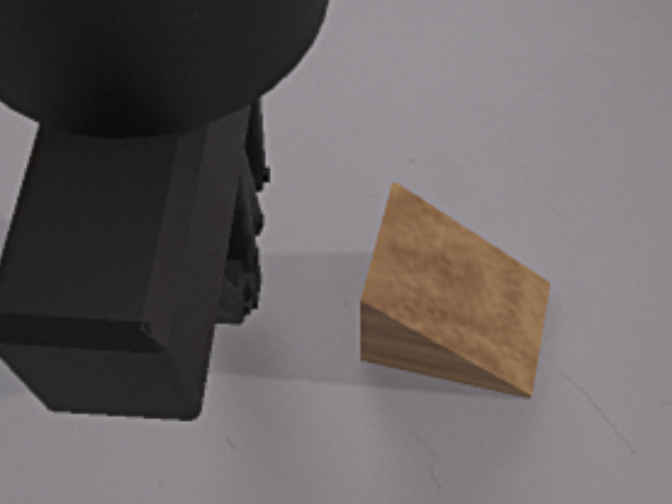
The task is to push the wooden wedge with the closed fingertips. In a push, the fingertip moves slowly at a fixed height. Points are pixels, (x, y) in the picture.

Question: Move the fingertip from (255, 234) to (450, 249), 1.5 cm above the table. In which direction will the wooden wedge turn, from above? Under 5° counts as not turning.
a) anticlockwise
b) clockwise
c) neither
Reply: b
